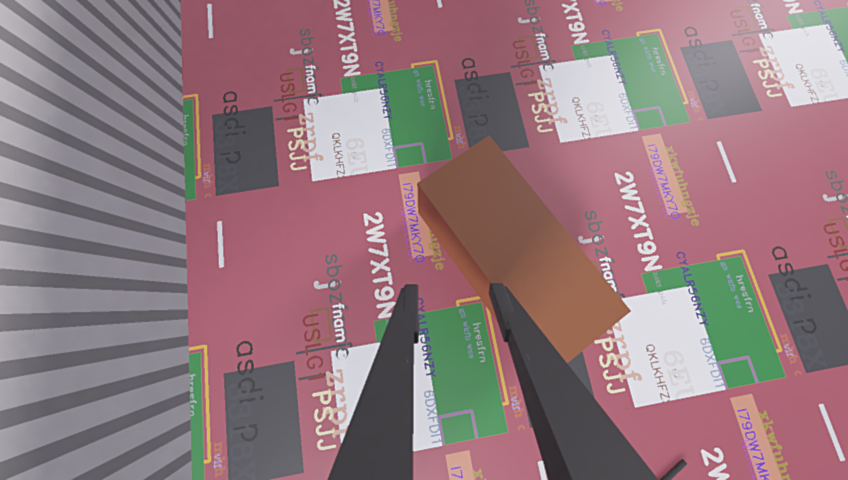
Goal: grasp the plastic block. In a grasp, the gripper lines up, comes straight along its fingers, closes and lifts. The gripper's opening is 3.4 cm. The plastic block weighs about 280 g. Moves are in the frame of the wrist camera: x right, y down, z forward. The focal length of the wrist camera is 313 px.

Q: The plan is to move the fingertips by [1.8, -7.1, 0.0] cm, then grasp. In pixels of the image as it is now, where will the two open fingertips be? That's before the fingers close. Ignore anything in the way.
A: [455, 142] and [525, 142]

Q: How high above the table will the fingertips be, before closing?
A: 7.5 cm

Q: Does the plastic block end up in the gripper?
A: No
